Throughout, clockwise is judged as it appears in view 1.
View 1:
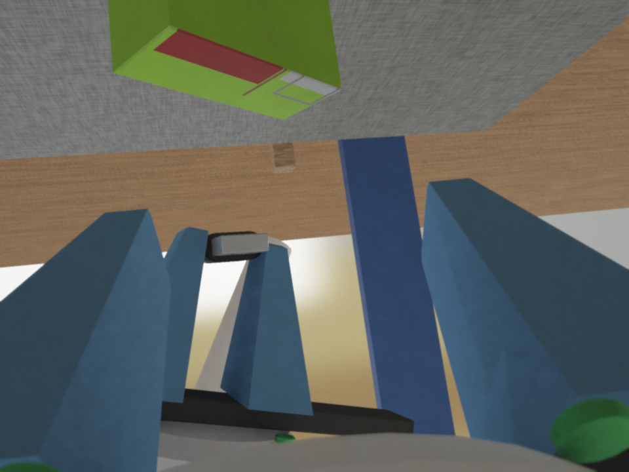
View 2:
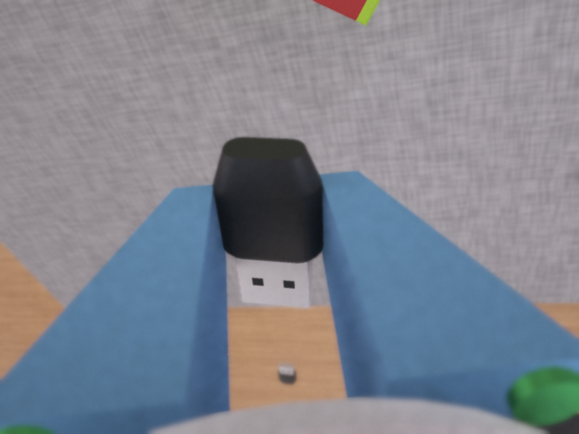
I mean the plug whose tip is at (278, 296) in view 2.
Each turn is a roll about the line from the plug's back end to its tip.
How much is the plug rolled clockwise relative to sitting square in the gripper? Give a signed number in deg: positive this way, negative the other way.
-15
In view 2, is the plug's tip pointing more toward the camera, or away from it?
away
